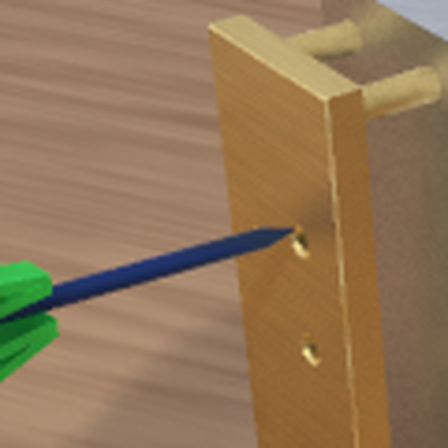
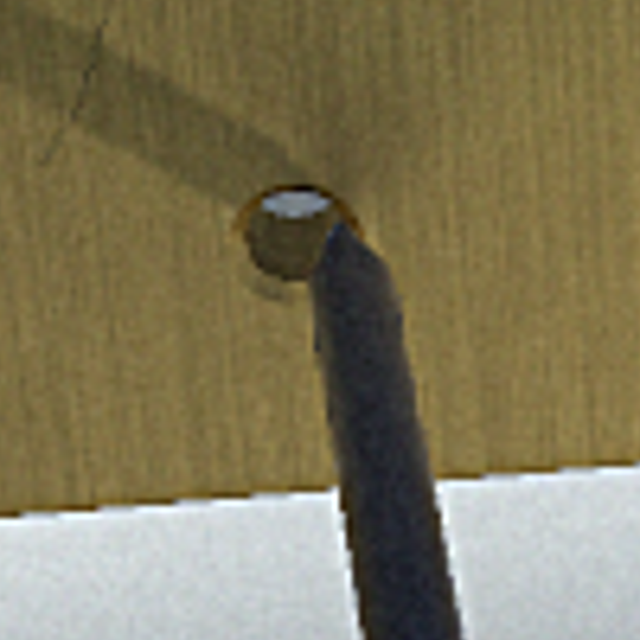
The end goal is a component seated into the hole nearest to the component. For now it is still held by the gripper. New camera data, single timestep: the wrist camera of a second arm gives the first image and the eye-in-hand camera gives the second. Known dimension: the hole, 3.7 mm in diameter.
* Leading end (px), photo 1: (294, 229)
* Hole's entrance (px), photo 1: (299, 241)
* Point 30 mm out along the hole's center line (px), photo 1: (101, 310)
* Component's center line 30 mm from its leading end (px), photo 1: (95, 285)
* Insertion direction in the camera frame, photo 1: [0.75, -0.34, 0.57]
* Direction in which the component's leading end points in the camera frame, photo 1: [0.75, -0.28, 0.60]
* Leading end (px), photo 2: (340, 226)
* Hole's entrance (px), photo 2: (295, 245)
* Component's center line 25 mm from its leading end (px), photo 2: (407, 605)
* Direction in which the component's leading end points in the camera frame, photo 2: [-0.07, -0.52, 0.85]
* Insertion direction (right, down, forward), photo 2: [-0.01, -0.52, 0.86]
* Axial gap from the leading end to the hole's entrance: 0.2 mm
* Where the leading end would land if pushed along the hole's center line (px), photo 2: (339, 224)
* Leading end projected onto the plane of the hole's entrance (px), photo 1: (295, 228)
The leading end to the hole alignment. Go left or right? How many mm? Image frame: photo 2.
Left, 1.6 mm
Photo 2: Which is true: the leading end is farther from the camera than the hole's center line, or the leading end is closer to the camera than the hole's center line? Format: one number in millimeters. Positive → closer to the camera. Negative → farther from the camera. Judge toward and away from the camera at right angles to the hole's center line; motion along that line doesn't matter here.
0.8
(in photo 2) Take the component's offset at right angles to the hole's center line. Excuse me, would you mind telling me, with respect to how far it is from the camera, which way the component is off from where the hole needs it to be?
Too near the camera
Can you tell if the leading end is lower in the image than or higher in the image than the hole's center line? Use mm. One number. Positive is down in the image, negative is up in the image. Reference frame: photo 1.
-1.8
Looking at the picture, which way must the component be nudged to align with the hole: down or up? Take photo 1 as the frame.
Down
